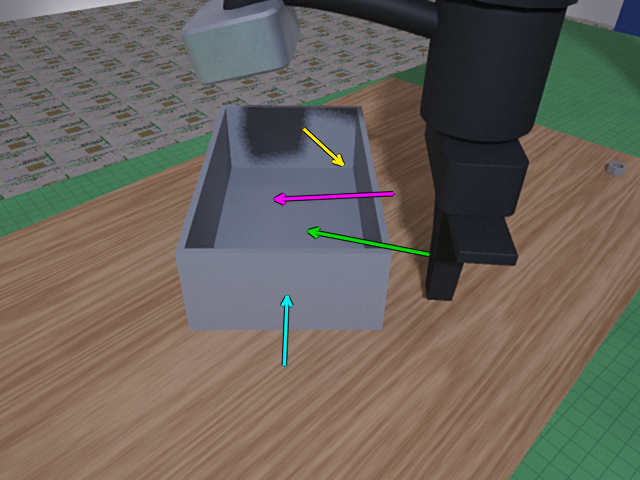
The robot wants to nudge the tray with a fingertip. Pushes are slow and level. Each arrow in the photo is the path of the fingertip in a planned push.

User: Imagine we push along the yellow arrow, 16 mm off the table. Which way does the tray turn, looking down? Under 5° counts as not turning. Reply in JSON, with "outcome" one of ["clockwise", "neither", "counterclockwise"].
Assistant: {"outcome": "clockwise"}
